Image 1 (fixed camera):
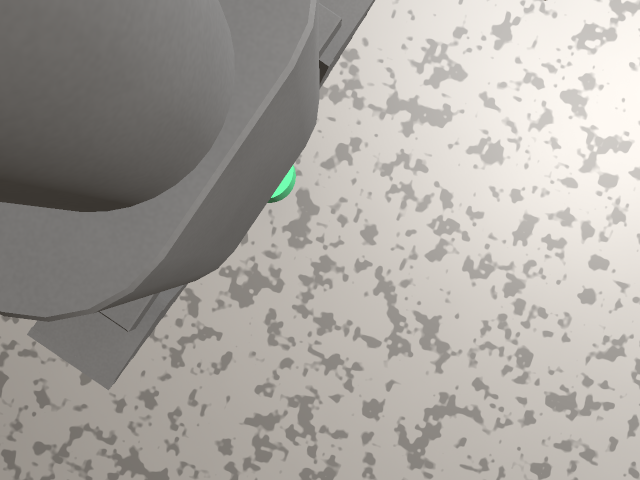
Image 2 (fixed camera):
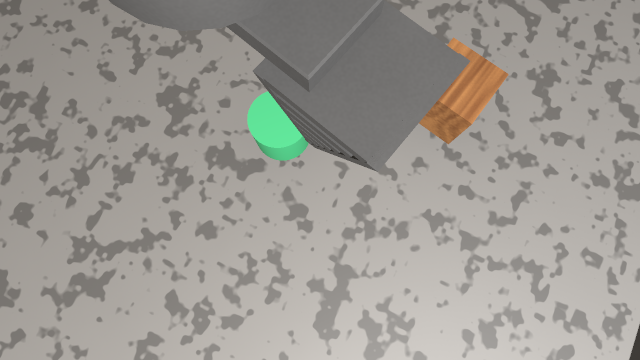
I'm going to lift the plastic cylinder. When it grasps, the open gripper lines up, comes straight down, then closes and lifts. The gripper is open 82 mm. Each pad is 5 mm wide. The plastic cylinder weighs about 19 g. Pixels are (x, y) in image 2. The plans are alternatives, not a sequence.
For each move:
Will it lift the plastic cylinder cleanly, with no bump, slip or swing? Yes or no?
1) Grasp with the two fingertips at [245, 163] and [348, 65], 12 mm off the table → Yes
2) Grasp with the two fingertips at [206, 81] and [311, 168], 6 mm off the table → Yes
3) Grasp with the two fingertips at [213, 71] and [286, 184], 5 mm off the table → No
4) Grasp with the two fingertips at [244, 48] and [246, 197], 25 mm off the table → No
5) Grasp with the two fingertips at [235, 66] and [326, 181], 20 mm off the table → Yes
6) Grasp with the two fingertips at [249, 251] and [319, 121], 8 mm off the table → No
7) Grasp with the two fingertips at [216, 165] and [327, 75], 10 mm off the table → Yes
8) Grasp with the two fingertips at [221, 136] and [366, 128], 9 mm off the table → Yes
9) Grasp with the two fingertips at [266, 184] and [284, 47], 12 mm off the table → Yes
